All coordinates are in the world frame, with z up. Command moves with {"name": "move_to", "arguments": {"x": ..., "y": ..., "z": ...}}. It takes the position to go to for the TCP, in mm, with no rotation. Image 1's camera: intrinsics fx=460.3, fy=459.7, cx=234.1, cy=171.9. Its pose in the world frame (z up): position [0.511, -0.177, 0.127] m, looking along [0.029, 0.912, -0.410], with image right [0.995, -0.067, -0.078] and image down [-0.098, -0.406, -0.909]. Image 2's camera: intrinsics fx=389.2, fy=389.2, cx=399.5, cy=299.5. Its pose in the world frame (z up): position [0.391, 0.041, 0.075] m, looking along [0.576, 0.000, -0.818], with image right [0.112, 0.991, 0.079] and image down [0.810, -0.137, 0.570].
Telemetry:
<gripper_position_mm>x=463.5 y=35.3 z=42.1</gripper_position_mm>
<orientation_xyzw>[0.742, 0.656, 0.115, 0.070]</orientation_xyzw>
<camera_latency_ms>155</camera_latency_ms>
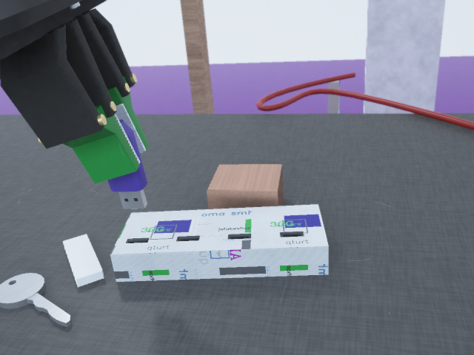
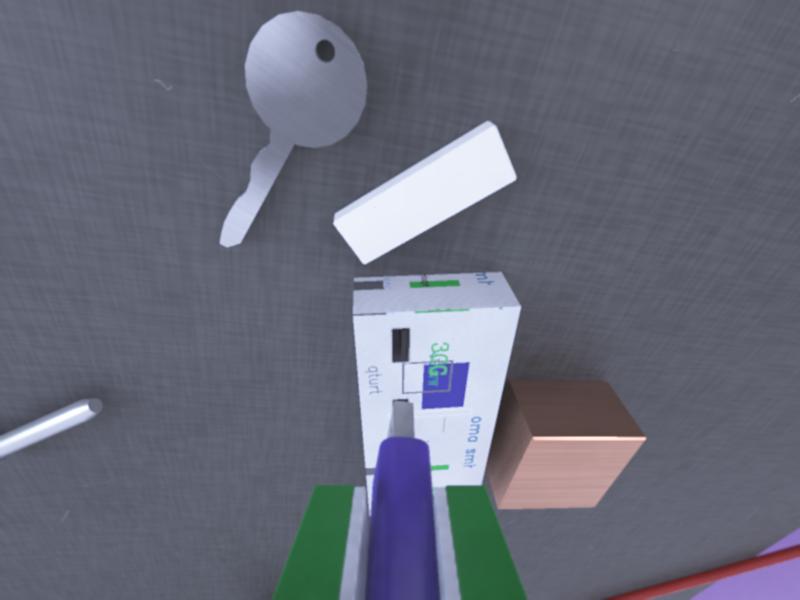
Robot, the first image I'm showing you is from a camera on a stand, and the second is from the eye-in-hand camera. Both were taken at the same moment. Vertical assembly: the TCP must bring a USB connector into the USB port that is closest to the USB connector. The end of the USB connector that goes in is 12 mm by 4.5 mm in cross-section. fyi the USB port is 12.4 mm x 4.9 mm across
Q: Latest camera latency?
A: 155 ms
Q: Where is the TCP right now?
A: x=463.5 y=35.3 z=42.1
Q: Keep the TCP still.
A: {"name": "move_to", "arguments": {"x": 463.5, "y": 35.3, "z": 42.1}}
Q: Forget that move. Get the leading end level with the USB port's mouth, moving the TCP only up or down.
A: {"name": "move_to", "arguments": {"x": 463.5, "y": 35.3, "z": 20.2}}
